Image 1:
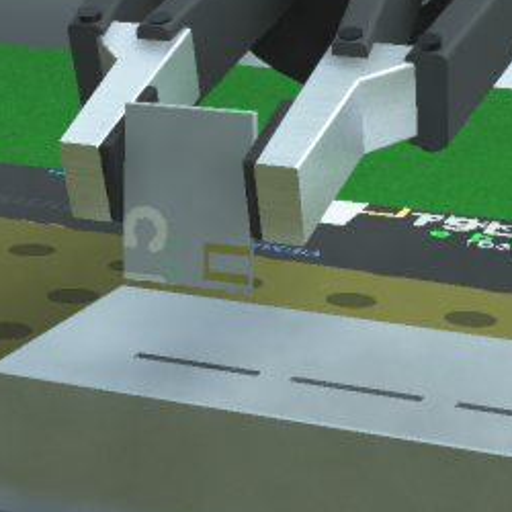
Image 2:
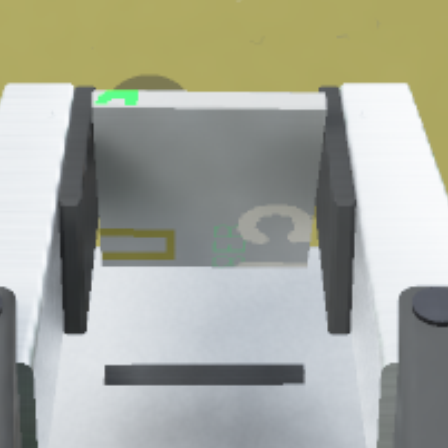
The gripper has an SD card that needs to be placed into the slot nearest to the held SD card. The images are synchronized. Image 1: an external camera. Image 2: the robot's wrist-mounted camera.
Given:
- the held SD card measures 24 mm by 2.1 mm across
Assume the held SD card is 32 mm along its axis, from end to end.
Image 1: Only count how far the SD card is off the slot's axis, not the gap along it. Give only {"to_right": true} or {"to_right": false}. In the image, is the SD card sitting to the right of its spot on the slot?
{"to_right": false}
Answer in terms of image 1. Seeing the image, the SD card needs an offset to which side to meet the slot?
The right
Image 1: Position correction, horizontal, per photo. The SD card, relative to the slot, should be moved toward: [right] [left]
Right
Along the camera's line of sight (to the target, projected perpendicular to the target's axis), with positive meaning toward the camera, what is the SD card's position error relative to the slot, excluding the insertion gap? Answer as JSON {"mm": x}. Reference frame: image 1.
{"mm": 5}
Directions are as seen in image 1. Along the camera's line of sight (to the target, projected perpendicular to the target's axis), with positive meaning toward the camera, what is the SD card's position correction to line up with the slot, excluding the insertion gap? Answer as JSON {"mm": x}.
{"mm": -5}
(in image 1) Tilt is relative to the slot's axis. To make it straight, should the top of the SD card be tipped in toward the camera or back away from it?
It should be tipped 2 degrees in toward the camera.
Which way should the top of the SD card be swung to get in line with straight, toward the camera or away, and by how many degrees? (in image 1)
Toward the camera, 2°
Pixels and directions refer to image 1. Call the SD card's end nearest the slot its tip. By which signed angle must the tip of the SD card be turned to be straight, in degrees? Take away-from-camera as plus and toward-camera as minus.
+2°
